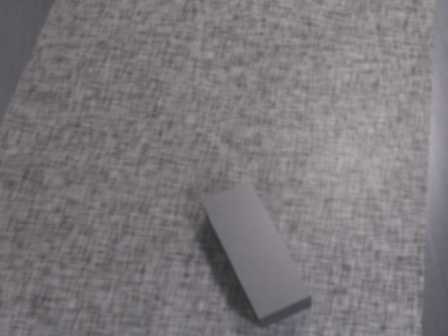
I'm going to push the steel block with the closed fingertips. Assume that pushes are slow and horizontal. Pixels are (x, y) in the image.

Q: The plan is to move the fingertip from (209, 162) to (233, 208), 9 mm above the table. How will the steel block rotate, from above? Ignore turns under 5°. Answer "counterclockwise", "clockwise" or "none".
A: none
